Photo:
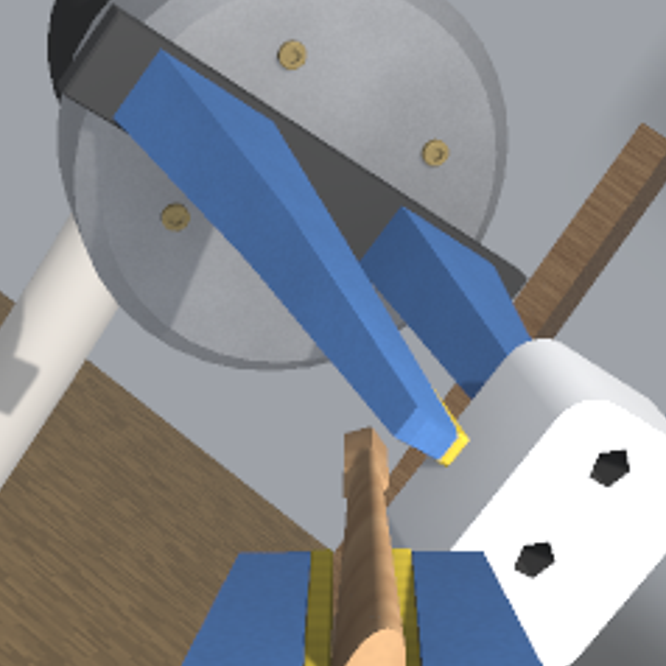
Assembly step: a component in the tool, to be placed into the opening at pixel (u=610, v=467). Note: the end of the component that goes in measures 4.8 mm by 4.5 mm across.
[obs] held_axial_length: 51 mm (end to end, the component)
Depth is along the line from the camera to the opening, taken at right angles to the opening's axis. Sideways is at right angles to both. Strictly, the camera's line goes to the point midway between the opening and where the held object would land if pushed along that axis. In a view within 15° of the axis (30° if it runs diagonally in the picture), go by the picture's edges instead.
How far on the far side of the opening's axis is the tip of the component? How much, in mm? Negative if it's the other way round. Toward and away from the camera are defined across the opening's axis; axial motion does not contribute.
-23.1
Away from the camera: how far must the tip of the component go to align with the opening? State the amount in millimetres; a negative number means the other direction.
23.1
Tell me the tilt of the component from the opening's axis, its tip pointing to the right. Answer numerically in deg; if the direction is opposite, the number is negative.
8
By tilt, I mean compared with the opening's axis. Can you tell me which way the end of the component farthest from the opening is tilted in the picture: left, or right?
Left
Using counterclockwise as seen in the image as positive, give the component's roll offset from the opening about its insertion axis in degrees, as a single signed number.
16
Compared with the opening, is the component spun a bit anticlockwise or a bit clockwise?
anticlockwise
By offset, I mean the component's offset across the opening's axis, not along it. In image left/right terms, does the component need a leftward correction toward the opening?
No
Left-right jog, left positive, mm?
-20.9 mm
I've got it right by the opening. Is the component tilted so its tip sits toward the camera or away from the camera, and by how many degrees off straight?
Tip away from the camera, 19°
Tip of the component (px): (363, 446)
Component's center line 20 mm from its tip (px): (364, 522)
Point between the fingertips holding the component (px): (361, 569)
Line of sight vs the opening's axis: 42°
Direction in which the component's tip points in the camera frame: [-0.02, -0.28, 0.96]
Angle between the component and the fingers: 0°
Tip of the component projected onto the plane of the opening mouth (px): (361, 441)
